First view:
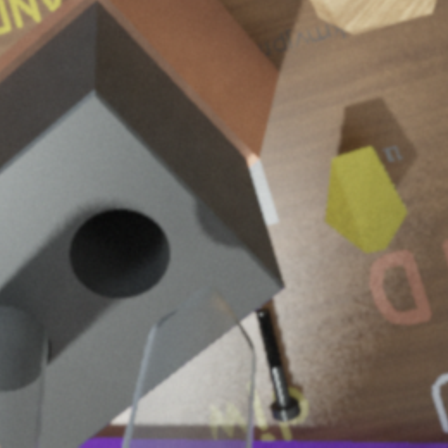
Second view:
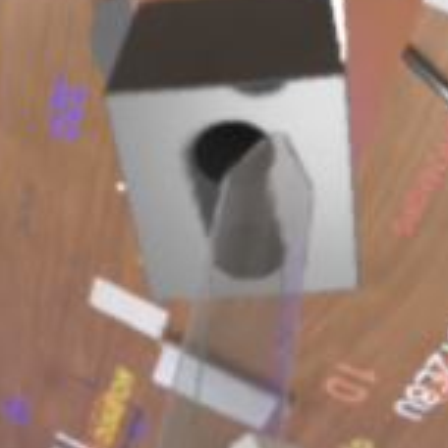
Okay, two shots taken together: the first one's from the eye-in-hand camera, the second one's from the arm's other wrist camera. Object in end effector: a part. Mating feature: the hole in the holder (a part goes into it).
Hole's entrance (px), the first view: [119, 254]
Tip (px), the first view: [209, 297]
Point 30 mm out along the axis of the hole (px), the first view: [123, 388]
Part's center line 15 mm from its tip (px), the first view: [199, 365]
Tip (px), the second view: [278, 138]
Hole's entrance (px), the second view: [234, 154]
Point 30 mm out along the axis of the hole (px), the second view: [224, 255]
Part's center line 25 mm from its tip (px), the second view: [258, 245]
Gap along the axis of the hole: 10.0 mm
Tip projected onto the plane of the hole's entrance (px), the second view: [278, 109]
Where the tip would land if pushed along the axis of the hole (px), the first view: [203, 258]
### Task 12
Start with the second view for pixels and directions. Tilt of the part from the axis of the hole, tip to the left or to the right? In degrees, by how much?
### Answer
6.0° right
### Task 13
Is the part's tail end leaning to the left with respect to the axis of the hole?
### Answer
Yes
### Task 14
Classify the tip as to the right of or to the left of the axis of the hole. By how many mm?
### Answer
7.8 mm right
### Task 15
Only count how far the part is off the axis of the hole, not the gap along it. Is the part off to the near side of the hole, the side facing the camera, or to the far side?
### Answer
near
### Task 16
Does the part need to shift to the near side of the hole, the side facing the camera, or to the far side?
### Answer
far
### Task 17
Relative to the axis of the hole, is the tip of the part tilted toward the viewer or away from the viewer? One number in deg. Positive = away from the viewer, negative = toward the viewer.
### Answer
-9.0
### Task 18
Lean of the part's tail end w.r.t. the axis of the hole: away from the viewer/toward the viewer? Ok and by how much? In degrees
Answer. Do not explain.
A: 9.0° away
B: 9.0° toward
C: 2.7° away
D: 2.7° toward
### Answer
A
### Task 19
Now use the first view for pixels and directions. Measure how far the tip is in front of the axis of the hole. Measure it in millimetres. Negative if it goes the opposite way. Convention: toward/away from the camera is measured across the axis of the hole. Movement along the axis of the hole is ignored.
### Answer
-2.1
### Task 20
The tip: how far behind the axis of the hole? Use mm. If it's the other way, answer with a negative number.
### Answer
+2.1
